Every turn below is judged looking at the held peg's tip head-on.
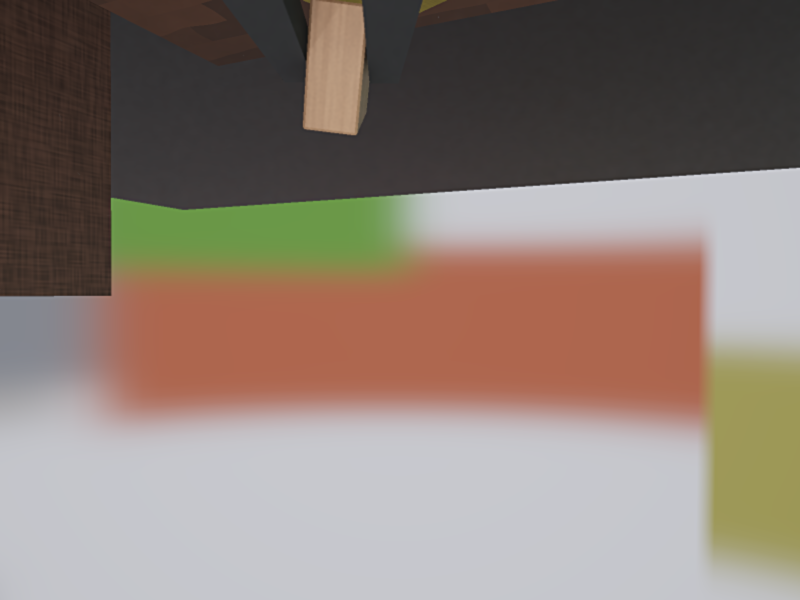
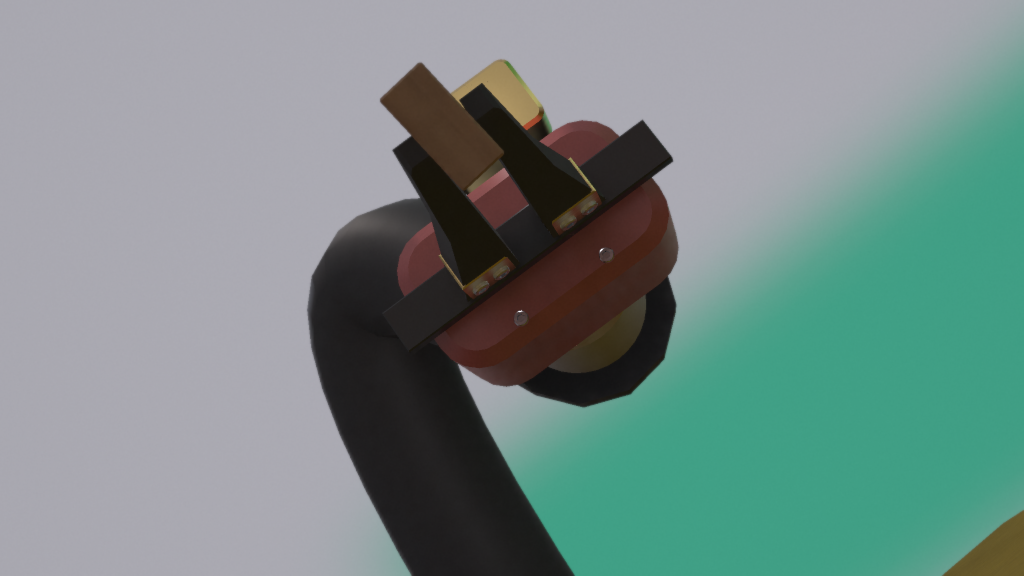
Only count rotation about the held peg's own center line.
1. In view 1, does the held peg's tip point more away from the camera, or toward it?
away

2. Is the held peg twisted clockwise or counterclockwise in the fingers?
counterclockwise

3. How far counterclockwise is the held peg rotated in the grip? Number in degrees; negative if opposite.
6
